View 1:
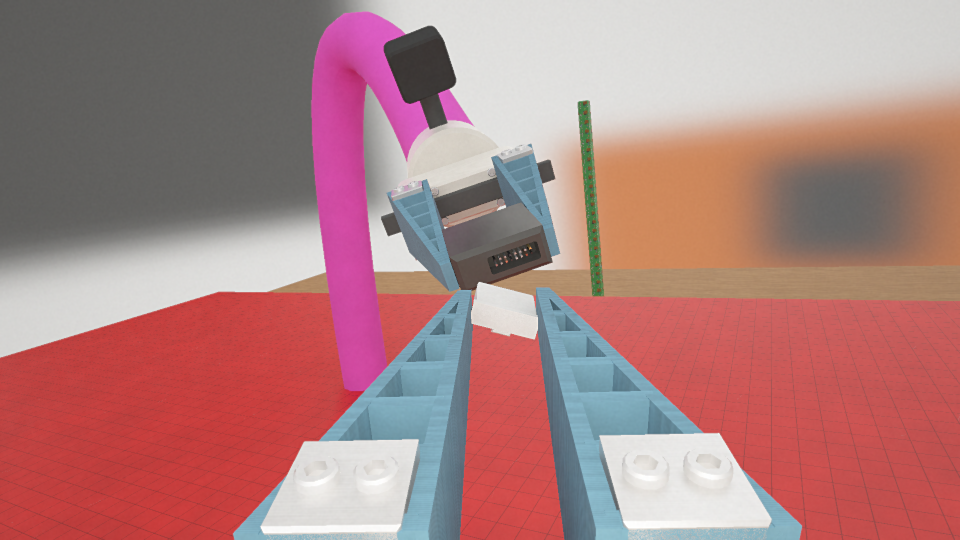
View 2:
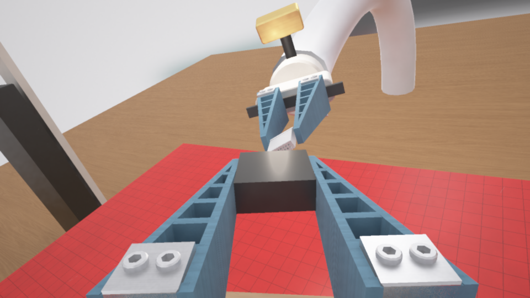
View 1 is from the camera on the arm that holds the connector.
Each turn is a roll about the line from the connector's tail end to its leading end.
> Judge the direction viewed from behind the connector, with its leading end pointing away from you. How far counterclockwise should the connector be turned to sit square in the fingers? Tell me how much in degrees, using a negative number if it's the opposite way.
+17

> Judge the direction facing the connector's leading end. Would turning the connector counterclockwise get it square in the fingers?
no
